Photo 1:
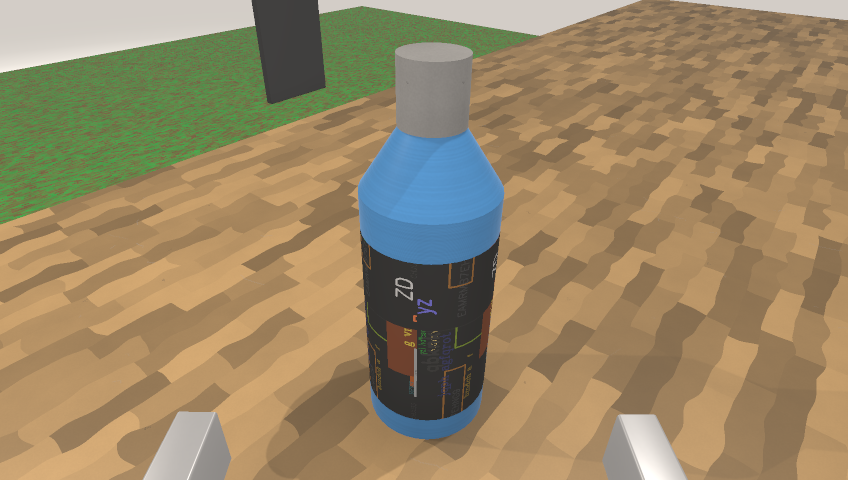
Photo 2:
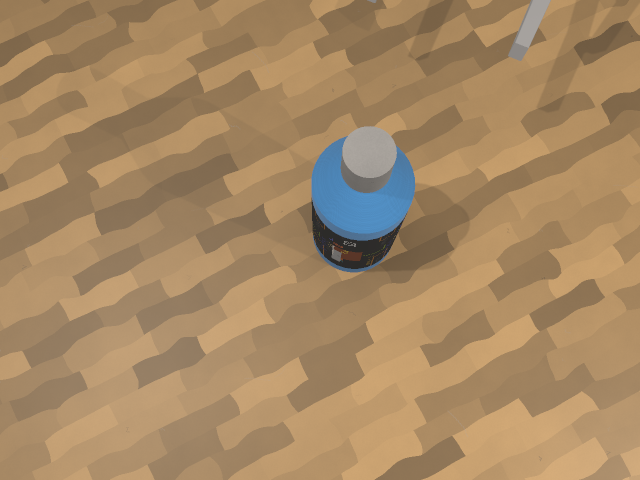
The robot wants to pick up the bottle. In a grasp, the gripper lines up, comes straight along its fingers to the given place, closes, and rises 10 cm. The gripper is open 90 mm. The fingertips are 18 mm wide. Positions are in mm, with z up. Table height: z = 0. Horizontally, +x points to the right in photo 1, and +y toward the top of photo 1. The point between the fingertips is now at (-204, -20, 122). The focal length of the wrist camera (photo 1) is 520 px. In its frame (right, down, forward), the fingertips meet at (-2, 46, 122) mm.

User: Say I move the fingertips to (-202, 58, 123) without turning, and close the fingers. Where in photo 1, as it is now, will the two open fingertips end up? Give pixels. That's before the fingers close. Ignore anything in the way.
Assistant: (299, 246) and (550, 248)

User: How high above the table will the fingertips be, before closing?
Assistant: 123 mm

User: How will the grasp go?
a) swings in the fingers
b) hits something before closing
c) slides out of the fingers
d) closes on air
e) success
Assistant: d

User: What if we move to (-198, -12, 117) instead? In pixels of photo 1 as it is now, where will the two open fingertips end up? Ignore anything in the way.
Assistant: (264, 423) and (620, 425)

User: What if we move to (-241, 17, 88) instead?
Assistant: (167, 403) and (441, 405)

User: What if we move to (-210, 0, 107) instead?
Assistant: (237, 411) and (557, 413)

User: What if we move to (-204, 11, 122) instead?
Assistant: (259, 343) and (577, 345)
